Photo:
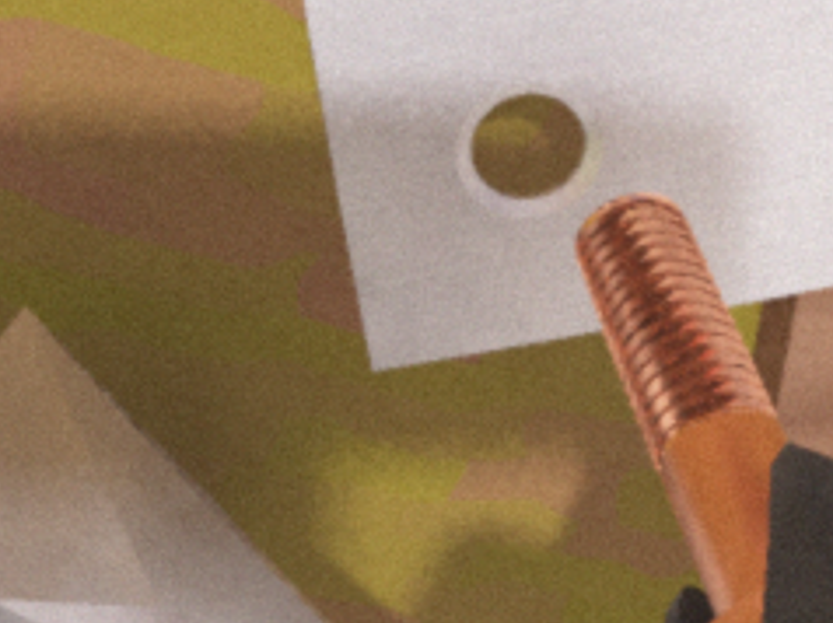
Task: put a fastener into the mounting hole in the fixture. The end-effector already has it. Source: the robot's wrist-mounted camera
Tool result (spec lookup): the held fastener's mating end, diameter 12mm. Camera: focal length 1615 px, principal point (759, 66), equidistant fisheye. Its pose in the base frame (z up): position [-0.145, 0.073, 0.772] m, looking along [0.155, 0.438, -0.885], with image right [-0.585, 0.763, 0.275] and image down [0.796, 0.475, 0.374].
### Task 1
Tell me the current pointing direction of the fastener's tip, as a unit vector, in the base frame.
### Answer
[-0.18, -0.23, -0.96]

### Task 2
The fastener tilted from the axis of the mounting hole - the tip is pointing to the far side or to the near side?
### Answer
near side

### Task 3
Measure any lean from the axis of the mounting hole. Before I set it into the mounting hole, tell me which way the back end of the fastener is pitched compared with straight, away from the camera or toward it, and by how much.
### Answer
Away from the camera by 17°
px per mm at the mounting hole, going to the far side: 8.5

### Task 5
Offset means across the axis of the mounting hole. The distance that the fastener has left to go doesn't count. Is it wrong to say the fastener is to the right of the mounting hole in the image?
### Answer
No

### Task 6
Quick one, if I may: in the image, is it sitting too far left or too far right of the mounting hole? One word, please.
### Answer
right
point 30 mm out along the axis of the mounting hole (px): (580, 293)
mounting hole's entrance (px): (530, 151)

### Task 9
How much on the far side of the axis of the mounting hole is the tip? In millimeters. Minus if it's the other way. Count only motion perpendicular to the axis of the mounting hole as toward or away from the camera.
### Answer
6.0

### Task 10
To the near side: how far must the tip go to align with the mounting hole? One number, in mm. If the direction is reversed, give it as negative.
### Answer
6.0
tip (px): (629, 233)
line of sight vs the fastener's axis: 47 deg

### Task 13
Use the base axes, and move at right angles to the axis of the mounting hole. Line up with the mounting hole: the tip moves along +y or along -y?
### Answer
-y
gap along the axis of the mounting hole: 13.2 mm
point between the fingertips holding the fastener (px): (759, 533)
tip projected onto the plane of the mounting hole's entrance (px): (604, 176)
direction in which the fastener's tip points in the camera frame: [-0.34, -0.61, 0.72]
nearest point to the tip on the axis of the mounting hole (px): (550, 208)
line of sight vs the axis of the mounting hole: 27 deg
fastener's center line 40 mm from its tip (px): (764, 552)

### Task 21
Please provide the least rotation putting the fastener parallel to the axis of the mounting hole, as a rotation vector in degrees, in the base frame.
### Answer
[13, -10, 0]
